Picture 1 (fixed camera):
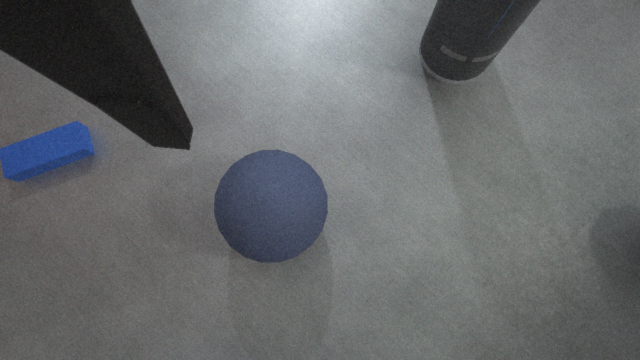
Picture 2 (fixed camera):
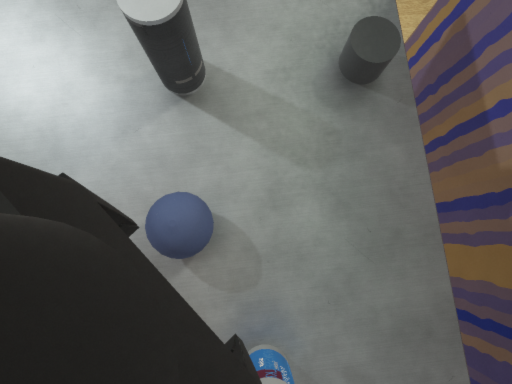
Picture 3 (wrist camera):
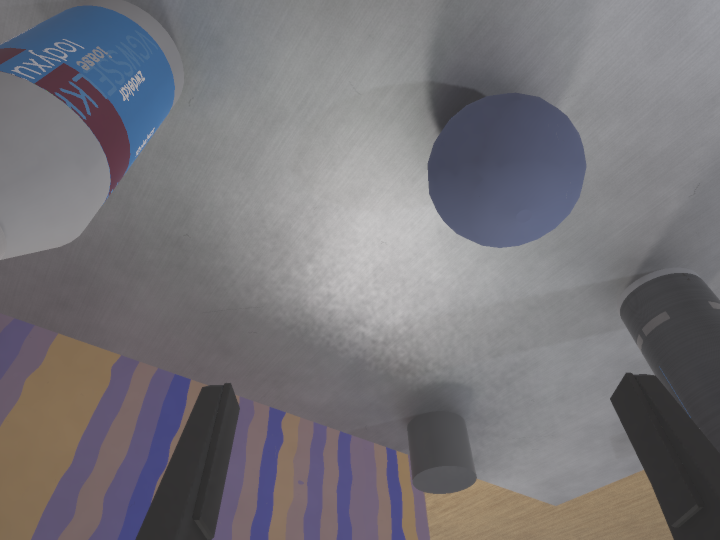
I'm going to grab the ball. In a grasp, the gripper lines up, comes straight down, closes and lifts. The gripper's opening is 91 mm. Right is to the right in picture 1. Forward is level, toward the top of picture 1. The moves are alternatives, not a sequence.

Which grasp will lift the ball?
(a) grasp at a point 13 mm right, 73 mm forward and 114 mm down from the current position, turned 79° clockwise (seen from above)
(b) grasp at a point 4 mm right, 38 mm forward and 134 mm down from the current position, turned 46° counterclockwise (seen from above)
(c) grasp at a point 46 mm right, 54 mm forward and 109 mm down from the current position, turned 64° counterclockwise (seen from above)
(b)

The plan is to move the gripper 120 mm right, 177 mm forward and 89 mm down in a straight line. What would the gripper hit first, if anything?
Nothing

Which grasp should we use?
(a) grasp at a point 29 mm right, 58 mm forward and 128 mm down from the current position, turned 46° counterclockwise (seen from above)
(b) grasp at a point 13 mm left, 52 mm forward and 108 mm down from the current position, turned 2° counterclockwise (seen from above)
(a)
